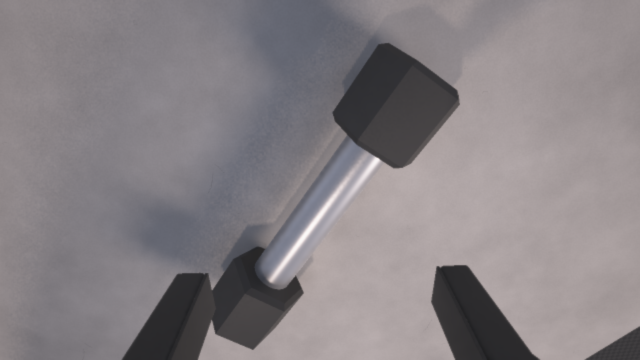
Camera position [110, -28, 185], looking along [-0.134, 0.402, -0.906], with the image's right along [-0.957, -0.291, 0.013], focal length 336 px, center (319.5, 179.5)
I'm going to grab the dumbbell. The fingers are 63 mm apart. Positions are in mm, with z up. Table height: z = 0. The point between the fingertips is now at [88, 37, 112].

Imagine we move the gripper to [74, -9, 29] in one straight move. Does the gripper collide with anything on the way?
Yes
